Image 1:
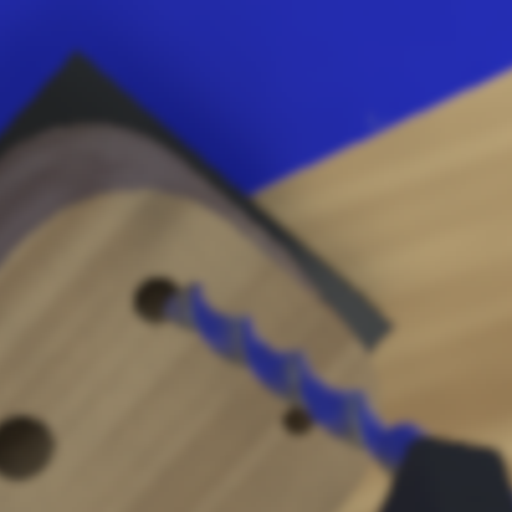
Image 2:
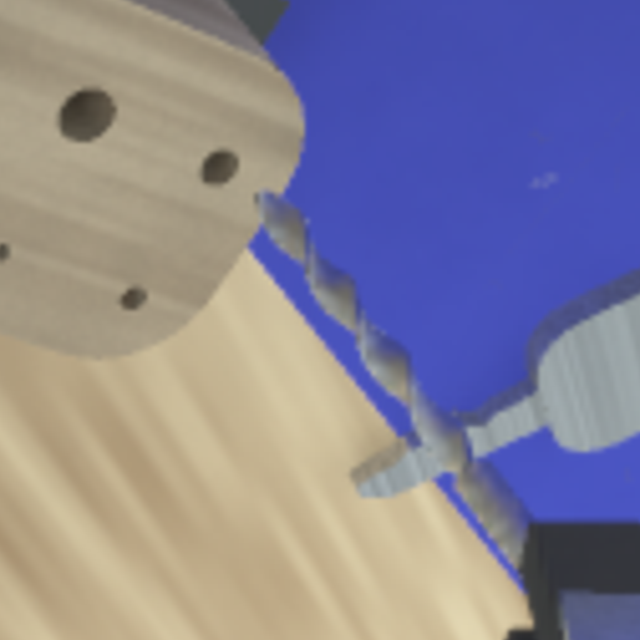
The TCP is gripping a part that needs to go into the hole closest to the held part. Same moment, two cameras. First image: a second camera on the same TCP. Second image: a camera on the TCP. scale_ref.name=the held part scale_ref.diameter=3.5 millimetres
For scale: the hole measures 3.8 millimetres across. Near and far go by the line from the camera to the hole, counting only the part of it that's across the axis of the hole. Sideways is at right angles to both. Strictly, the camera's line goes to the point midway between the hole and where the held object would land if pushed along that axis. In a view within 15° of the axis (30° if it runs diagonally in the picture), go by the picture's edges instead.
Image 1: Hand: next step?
Swing the part's back end 9° left and 4° toward the bottom of the picture, pivoting on its leading end. Move the part 2.1 mm toward the bottom of the picture. Then slide it straight in.
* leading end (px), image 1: (183, 300)
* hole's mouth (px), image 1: (157, 300)
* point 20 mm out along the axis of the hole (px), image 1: (224, 402)
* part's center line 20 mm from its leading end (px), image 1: (301, 381)
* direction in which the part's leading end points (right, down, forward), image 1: [-0.30, -0.25, 0.92]
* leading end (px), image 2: (268, 199)
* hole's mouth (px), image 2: (219, 167)
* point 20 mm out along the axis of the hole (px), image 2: (310, 294)
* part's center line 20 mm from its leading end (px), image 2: (381, 351)
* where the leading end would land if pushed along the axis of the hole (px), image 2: (241, 164)
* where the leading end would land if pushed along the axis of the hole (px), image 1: (164, 272)
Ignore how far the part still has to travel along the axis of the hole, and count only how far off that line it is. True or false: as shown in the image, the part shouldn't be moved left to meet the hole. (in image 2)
False
